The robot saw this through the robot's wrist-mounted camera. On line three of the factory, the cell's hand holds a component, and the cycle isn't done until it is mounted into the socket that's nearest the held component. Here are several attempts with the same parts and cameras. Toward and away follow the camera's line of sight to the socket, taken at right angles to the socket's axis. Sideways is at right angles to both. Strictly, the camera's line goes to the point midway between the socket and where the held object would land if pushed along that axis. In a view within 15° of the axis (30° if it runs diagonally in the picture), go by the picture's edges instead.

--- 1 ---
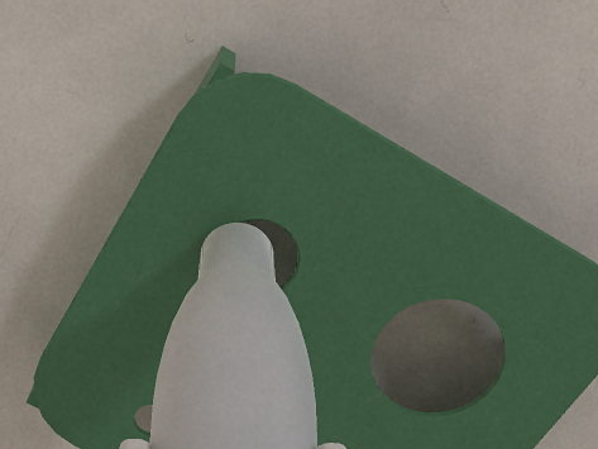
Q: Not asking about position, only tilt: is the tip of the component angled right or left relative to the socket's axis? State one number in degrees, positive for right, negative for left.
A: 0

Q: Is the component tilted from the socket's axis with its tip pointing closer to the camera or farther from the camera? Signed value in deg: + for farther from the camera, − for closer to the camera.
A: -2

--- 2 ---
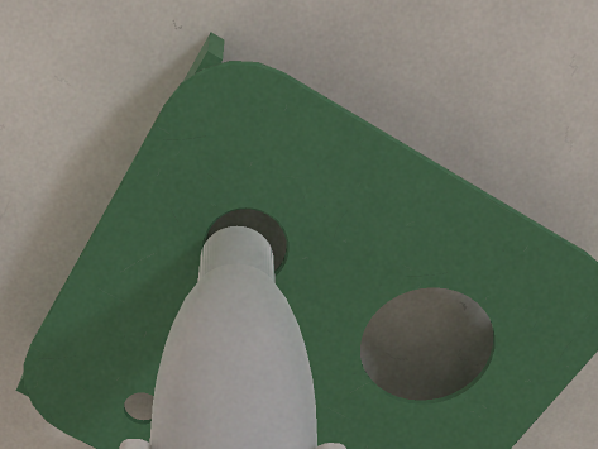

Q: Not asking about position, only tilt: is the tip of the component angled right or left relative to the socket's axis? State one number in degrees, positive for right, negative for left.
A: 0

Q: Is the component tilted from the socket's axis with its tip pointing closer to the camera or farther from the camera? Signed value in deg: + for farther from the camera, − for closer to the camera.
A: 0

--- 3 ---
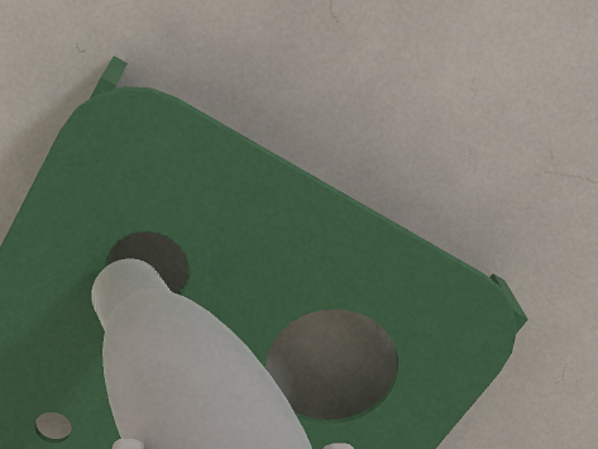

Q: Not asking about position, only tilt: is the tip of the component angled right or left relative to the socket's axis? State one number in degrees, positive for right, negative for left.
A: -16

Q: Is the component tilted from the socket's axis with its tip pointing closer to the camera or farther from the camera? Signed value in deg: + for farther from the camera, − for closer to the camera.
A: 10

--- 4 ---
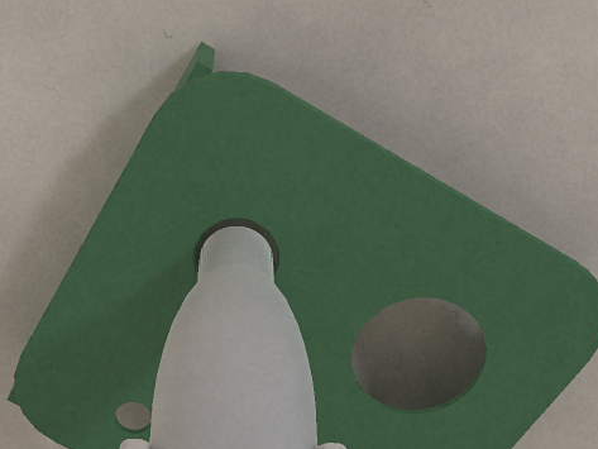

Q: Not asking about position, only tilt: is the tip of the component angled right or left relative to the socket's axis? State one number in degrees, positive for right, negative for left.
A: 0

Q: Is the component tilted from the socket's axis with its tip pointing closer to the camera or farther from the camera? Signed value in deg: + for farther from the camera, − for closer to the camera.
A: 0

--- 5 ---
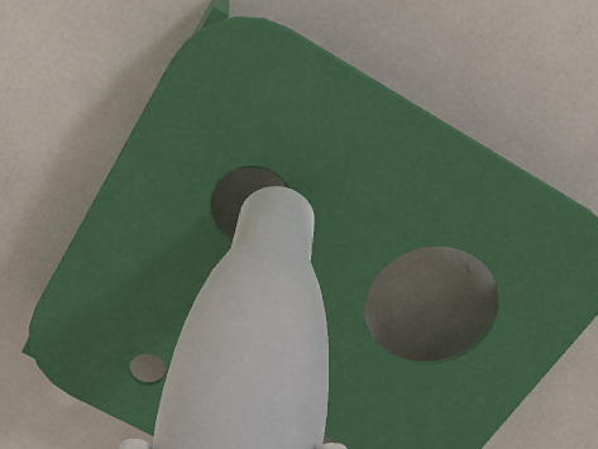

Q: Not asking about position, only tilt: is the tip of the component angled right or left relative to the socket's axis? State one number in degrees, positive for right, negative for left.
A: 7

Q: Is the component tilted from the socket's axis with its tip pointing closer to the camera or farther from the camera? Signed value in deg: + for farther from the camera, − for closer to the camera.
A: -7

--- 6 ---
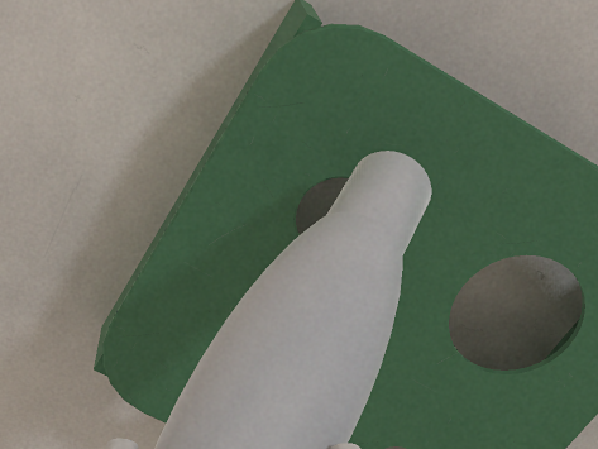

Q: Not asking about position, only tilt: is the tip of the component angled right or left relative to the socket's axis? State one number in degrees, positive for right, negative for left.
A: 31

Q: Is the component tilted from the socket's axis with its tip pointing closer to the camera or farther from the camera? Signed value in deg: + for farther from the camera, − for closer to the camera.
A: -3

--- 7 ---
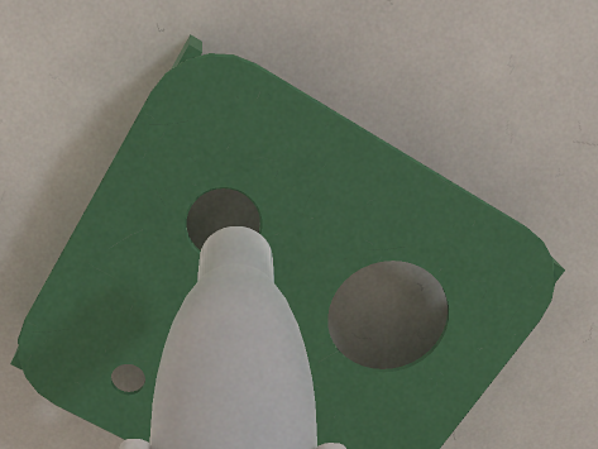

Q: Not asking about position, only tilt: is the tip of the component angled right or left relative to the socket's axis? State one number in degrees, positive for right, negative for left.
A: 2

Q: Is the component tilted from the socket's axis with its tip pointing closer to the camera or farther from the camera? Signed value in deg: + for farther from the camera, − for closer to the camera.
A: -4

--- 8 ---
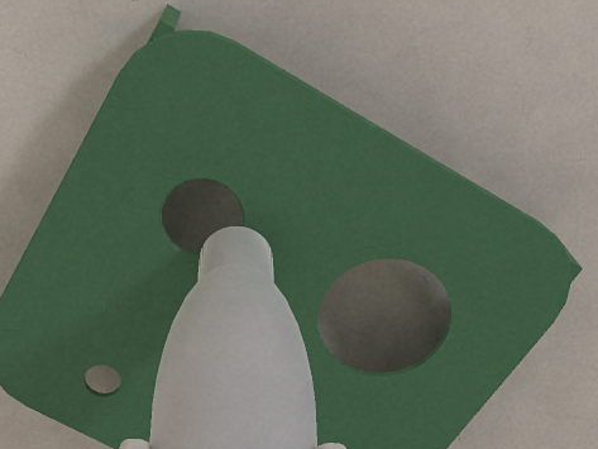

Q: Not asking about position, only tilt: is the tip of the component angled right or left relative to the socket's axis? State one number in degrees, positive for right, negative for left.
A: 0

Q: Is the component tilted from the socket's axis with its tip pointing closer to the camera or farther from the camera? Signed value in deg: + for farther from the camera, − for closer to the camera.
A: 0
